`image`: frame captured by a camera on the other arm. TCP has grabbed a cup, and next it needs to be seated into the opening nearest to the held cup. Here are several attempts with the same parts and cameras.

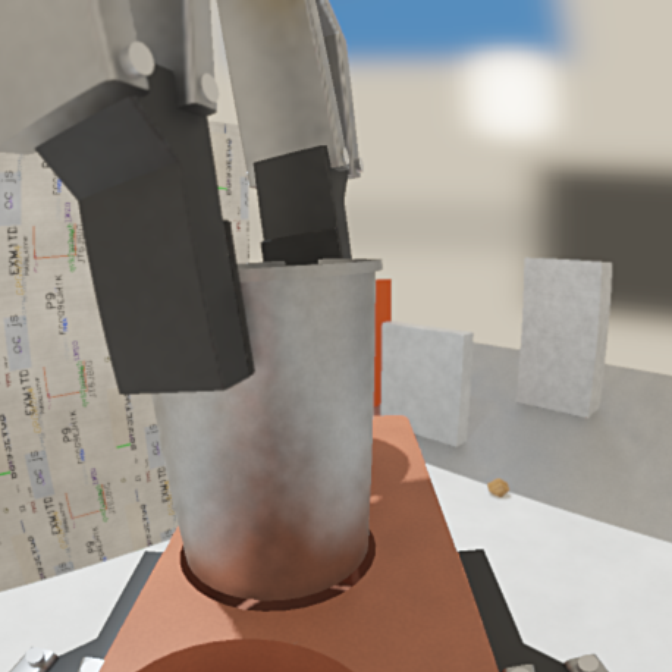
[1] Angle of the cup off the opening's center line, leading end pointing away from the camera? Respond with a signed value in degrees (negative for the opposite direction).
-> 0
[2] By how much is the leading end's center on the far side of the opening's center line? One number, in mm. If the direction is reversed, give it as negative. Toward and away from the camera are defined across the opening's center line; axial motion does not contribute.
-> 0

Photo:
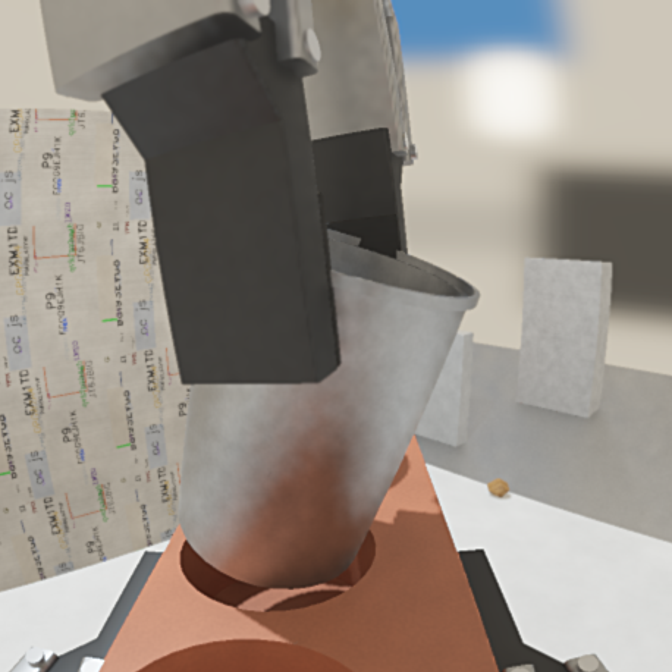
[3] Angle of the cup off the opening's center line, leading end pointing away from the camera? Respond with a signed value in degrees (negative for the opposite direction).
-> 11
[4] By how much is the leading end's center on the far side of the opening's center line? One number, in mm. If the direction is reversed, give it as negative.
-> 1

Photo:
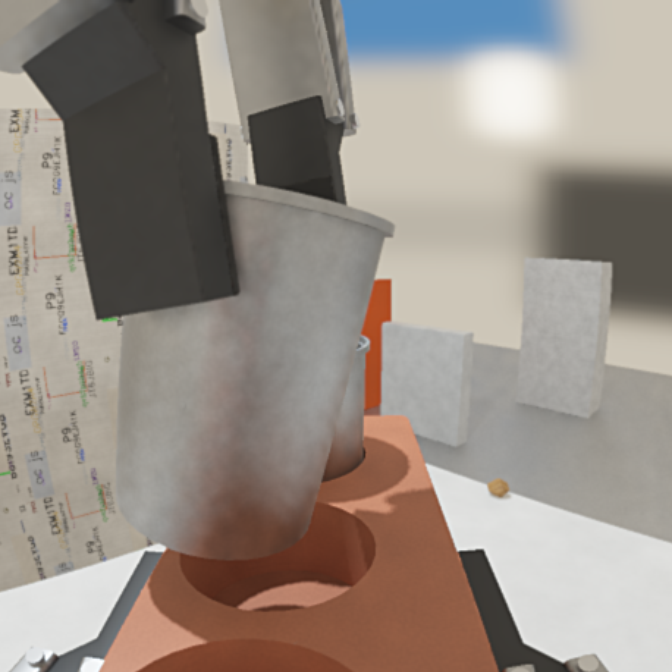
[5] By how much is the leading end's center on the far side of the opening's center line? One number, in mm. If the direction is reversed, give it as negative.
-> -2

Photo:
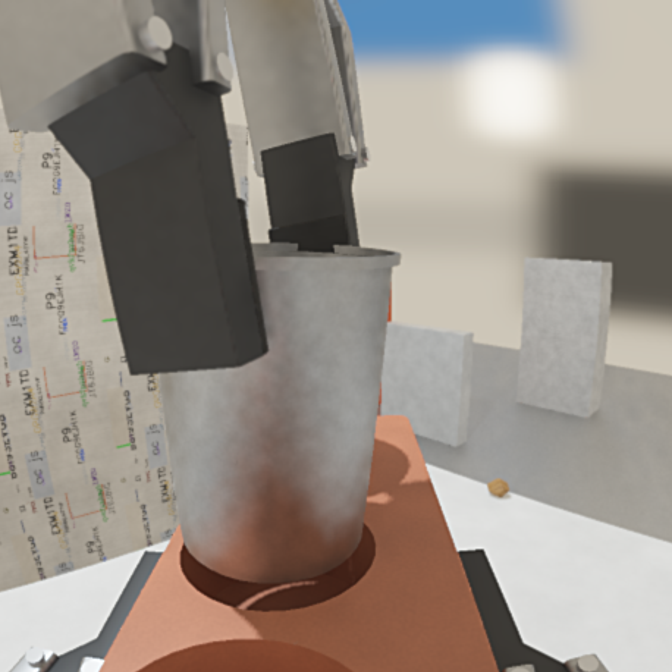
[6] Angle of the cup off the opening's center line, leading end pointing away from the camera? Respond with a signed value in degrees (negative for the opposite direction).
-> 4
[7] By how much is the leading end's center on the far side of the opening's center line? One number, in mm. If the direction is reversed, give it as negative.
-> 3

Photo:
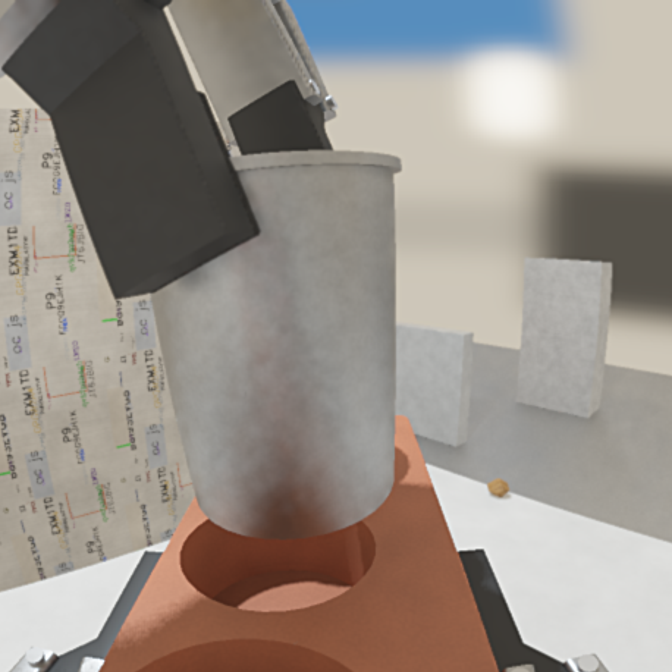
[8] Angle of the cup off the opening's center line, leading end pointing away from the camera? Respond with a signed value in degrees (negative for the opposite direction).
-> 4
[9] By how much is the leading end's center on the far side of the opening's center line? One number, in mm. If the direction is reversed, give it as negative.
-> -2

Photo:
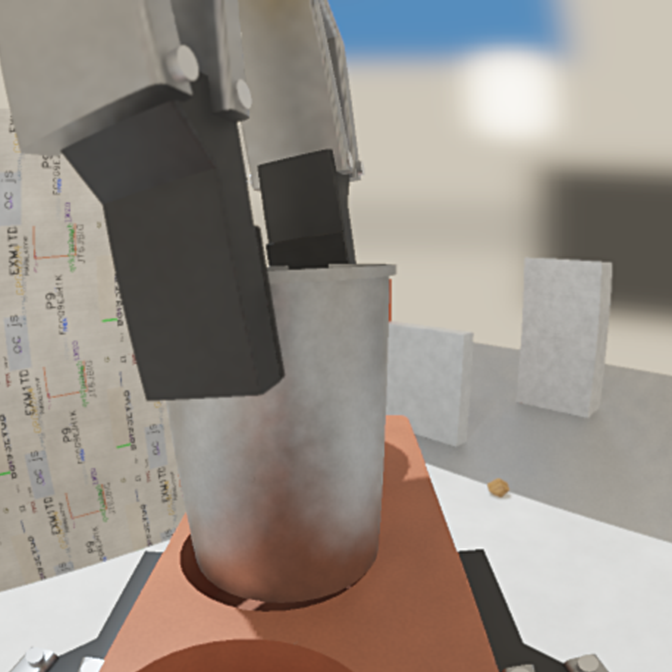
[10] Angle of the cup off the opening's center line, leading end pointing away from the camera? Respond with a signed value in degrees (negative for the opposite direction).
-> -1
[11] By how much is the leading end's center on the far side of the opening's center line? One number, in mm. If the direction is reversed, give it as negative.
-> 0

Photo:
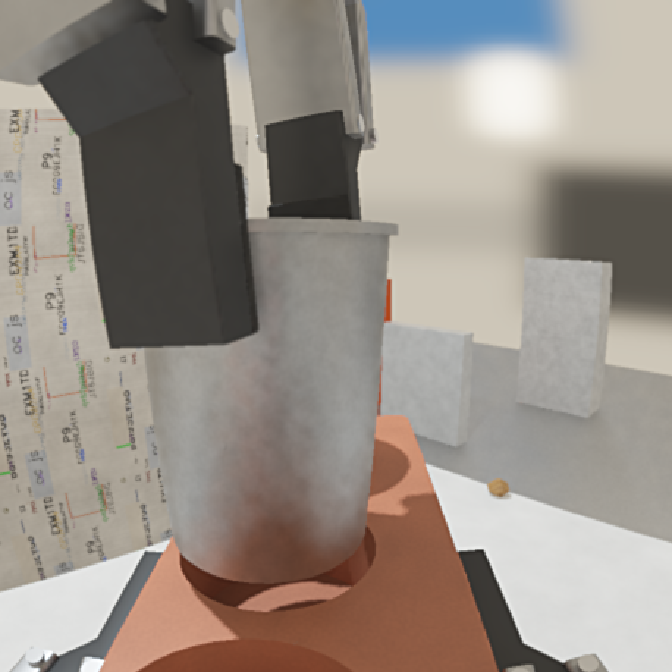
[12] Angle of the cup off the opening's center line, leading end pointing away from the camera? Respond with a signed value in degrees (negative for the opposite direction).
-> 2
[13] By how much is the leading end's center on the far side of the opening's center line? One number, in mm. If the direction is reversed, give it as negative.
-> -3

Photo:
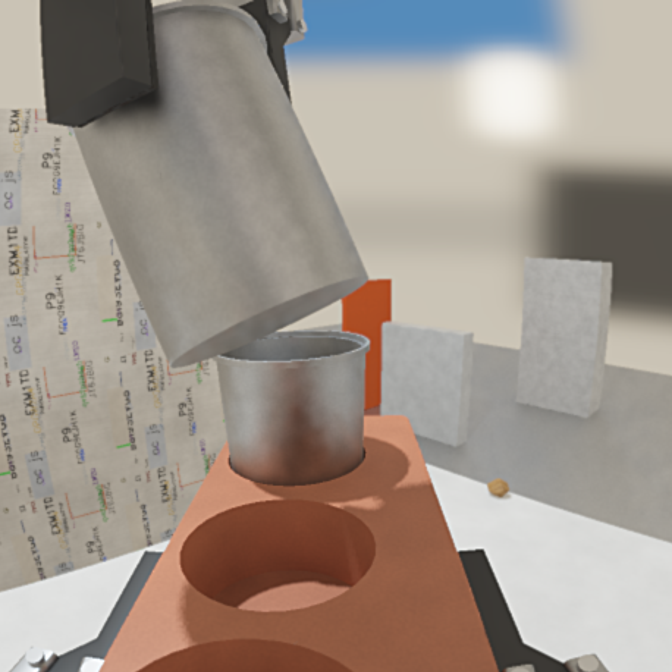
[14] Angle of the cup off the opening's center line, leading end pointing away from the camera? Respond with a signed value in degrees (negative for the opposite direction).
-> -15
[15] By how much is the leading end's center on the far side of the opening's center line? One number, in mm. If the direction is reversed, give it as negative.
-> -1
